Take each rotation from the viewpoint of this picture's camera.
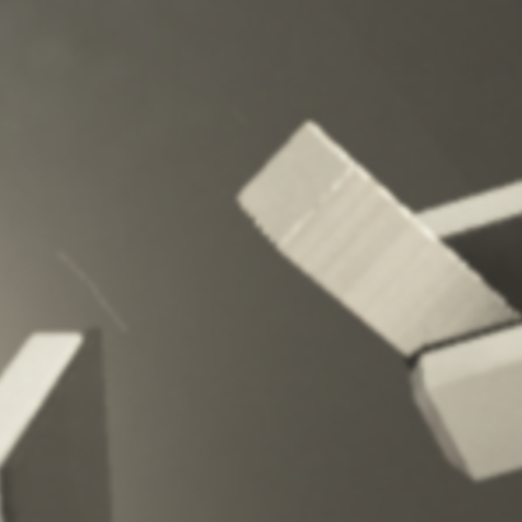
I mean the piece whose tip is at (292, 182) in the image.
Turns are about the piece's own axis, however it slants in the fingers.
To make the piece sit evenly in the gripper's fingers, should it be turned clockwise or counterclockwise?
Clockwise
